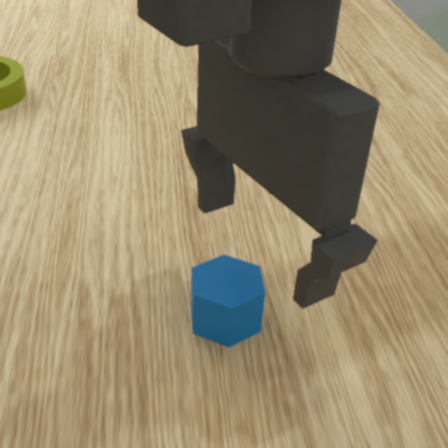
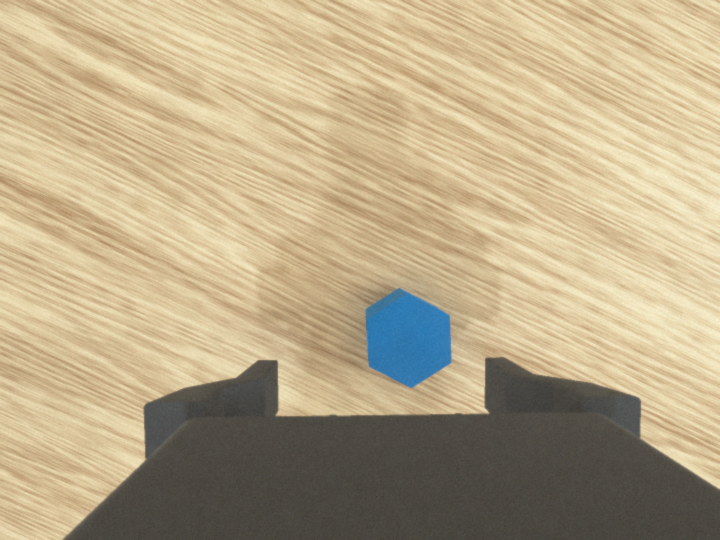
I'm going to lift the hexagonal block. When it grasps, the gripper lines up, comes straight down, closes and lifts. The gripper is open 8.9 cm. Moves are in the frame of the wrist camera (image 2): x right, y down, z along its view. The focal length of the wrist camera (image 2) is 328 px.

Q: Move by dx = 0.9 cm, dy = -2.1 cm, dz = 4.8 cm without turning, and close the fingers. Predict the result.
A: It's held firmly, and lifts cleanly.

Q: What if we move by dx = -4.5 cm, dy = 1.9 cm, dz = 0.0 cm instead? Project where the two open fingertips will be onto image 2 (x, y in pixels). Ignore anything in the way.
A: [173, 429] and [380, 426]

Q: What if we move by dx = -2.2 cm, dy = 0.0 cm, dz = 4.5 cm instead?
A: [258, 358] and [416, 356]

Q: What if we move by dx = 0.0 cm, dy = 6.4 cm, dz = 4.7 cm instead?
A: [298, 468] and [453, 466]
